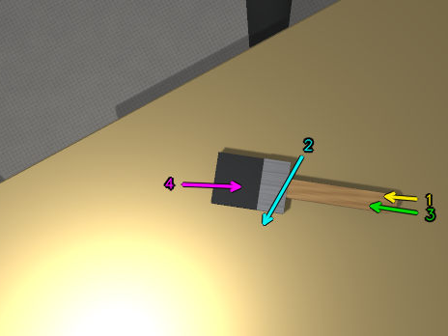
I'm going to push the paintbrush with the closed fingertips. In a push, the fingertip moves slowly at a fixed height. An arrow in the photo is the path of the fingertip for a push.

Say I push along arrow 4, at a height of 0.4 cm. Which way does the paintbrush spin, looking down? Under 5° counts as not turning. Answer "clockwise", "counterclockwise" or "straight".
straight
